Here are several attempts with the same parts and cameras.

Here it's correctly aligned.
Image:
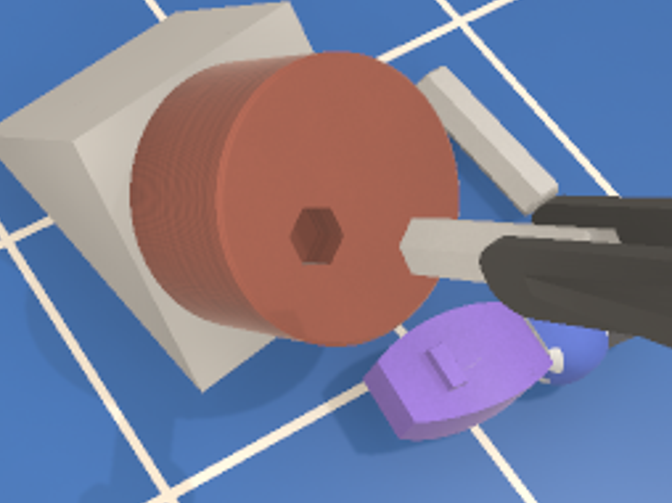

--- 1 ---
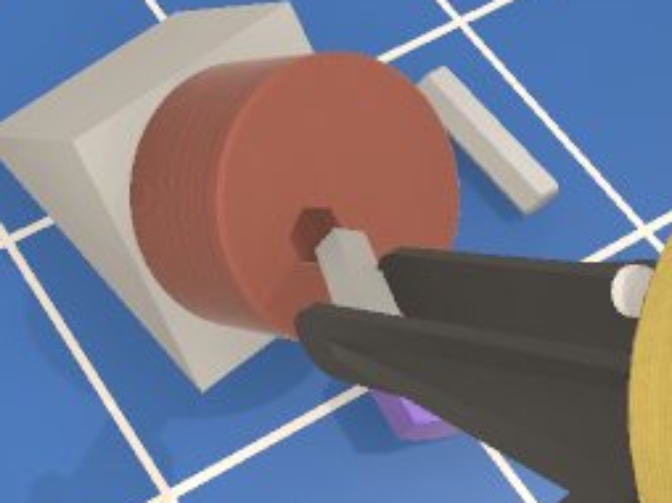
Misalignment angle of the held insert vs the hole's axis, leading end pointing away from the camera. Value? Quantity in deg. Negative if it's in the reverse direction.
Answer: +28

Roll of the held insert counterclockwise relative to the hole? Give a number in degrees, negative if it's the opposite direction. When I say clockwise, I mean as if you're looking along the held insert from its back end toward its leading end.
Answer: -3

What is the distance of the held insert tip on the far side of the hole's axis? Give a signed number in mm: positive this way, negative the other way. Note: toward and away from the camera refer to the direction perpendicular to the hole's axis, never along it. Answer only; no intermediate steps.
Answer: +2

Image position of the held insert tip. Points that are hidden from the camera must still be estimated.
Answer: (344, 251)

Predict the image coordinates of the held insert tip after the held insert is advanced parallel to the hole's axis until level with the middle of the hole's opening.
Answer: (324, 249)

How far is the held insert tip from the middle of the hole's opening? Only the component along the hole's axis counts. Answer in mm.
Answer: 5 mm

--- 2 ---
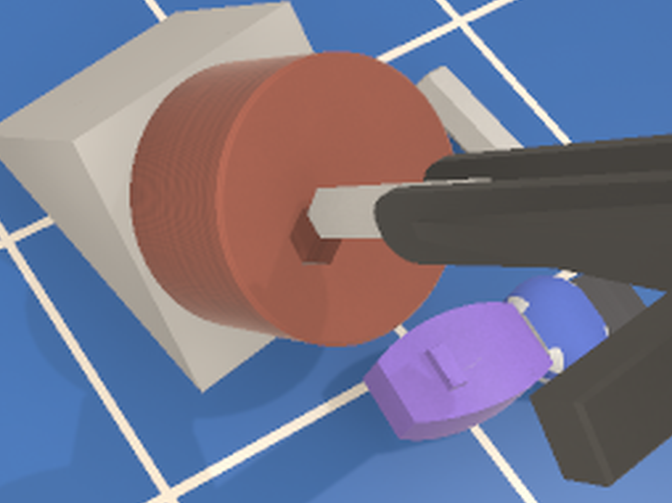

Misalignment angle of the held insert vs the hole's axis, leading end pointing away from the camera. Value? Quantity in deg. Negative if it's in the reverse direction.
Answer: -1

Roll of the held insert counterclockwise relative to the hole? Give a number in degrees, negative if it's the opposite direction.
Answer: +2

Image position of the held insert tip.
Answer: (328, 212)

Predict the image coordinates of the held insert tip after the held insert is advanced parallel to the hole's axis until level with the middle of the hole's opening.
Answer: (316, 212)

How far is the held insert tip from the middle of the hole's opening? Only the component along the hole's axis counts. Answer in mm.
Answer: 3 mm

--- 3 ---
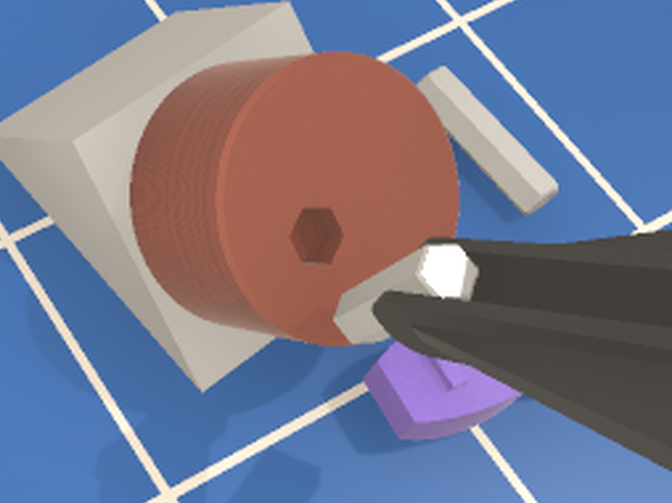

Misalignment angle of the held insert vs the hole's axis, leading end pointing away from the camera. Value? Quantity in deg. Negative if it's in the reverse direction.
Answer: +19

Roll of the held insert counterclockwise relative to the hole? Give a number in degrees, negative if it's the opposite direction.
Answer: +1

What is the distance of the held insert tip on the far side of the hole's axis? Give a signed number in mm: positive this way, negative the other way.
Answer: +6

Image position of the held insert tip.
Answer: (359, 318)

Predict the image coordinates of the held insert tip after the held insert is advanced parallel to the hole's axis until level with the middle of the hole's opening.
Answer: (337, 314)

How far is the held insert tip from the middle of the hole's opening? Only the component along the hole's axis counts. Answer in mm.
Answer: 6 mm

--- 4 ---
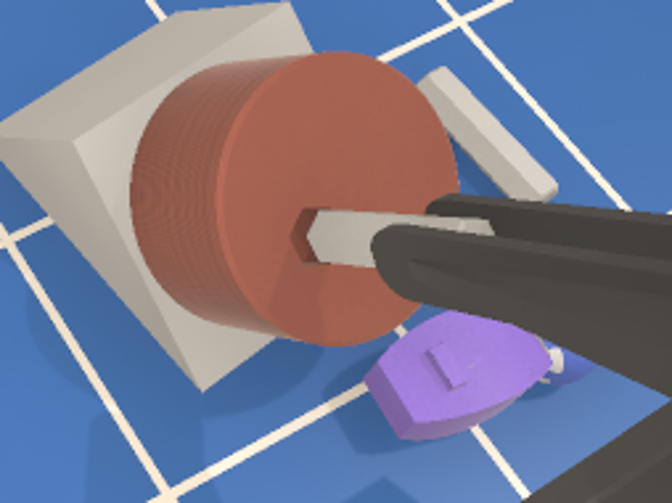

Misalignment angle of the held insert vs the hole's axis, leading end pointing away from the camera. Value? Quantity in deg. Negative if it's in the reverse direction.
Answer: 0

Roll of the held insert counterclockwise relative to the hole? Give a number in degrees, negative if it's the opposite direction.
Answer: 0

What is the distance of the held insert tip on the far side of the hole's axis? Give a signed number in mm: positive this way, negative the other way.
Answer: 0

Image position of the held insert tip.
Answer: (328, 235)

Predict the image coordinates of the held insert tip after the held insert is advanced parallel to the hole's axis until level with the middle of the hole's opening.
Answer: (317, 234)

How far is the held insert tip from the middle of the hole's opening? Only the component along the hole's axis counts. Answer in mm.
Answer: 3 mm

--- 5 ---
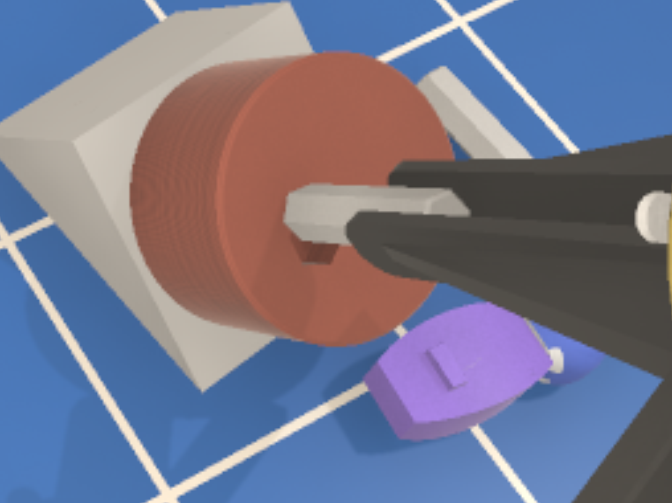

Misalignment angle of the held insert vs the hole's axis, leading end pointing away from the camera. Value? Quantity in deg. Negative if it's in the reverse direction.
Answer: 0

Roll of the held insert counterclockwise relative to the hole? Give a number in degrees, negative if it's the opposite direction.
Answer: +19

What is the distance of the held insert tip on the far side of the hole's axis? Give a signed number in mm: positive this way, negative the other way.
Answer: -3

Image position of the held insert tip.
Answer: (304, 212)

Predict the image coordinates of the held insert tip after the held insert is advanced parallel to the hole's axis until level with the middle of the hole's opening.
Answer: (303, 211)

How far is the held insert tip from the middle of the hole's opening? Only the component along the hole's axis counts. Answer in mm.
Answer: 0 mm

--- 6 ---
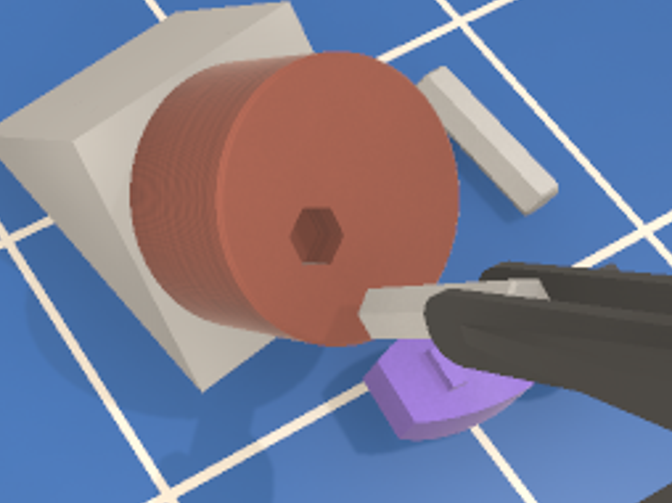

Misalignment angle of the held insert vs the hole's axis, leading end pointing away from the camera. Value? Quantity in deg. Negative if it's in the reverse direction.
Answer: +2

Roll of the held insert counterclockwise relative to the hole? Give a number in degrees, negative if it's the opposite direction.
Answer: -1

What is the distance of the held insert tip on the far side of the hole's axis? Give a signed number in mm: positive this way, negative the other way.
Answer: +10

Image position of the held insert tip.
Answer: (379, 313)

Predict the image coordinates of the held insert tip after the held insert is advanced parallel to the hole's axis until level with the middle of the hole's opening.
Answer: (358, 310)

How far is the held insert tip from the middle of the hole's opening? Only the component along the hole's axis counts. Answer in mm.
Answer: 5 mm
